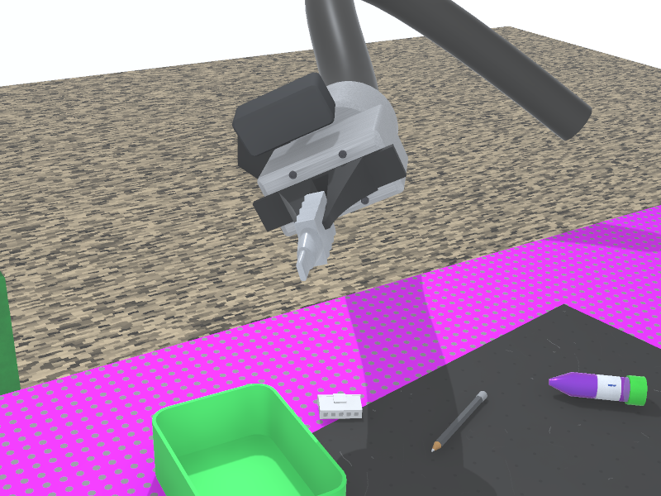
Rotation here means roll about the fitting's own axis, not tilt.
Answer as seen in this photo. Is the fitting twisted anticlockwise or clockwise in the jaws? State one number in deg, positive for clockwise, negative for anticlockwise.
10

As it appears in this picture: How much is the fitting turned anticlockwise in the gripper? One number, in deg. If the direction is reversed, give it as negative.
-10

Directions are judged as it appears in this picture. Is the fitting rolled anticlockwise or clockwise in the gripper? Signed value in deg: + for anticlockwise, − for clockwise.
-10
